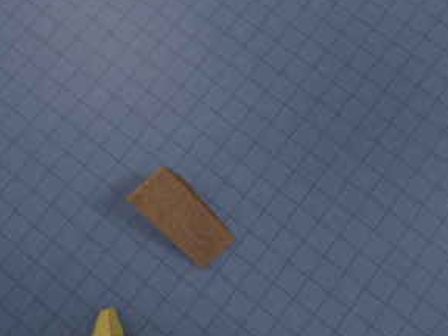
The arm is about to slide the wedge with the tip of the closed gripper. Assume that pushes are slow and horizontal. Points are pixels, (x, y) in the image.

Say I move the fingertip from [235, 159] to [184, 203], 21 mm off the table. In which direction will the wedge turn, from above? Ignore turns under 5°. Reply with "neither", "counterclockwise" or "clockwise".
neither
